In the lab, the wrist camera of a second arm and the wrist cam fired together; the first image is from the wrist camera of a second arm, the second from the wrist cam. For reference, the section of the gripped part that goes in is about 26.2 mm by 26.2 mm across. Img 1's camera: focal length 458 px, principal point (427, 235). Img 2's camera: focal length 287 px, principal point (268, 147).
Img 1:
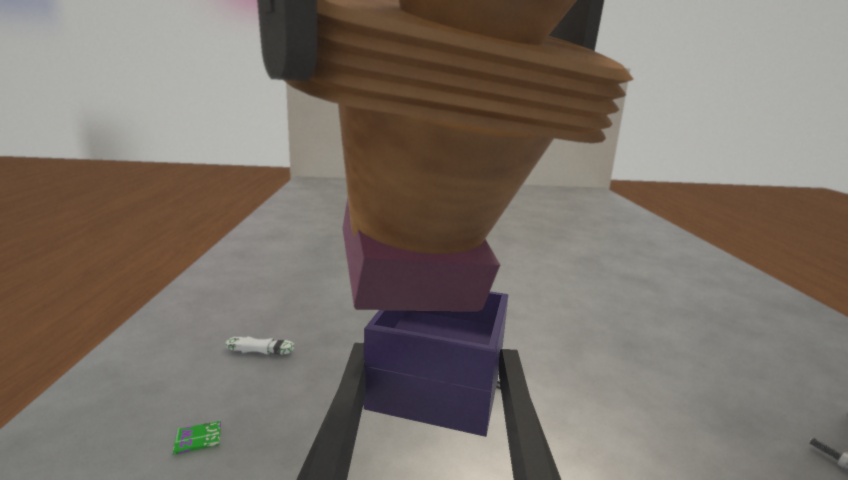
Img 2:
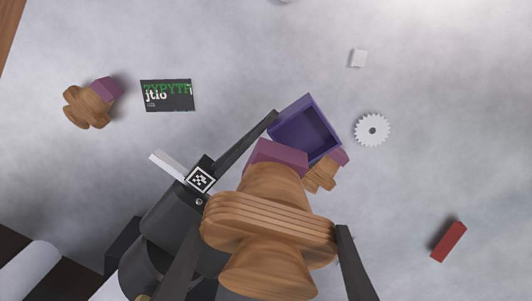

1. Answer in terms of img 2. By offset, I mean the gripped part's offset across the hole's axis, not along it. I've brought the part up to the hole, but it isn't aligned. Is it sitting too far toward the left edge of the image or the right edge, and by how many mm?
The left edge, 18.0 mm
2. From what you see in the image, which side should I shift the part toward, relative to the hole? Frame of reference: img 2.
The right
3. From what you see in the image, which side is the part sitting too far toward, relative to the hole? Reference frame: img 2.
The left
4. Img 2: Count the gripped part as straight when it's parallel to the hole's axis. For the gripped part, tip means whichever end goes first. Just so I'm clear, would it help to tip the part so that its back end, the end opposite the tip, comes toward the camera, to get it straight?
Yes
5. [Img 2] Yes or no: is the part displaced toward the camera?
No
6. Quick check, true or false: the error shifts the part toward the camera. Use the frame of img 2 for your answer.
False
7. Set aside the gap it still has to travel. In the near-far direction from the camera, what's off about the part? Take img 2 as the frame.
It's too far from the camera.
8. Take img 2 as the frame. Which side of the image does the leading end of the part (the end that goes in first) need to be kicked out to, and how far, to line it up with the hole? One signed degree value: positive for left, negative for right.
2°
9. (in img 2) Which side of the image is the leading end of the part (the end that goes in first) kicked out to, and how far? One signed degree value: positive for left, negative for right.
-2°
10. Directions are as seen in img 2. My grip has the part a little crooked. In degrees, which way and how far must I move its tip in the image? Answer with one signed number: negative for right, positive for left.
2°
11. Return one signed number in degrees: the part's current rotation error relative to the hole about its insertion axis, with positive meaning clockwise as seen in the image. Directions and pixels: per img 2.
-30
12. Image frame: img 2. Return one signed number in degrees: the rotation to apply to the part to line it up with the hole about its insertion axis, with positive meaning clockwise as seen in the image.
30
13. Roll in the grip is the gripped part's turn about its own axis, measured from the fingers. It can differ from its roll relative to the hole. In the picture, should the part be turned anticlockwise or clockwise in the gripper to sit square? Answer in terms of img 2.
anticlockwise
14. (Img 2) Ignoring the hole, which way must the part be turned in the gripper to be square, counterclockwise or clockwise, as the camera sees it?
It must be turned counterclockwise in the gripper.
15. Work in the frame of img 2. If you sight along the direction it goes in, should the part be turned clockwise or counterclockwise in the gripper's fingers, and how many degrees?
Counterclockwise, 21 degrees
